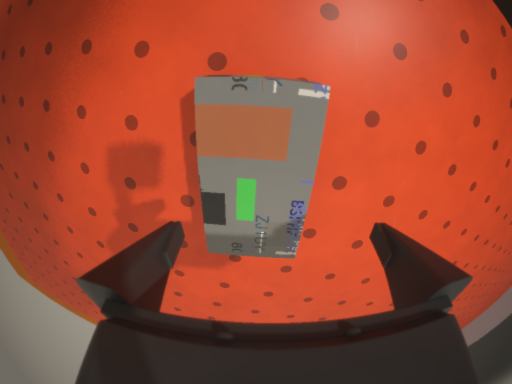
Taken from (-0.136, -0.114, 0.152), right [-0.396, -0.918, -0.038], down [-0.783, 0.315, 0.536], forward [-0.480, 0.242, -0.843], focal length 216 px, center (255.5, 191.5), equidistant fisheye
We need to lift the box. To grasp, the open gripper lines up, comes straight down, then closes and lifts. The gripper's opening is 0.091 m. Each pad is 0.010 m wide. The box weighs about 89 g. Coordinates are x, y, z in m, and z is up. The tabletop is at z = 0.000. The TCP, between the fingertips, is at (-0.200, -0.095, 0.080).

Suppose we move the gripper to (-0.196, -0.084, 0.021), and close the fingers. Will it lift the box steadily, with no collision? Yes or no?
Yes

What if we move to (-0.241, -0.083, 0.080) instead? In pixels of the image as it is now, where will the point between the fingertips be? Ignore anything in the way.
(283, 283)

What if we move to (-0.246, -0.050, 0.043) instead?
(241, 254)
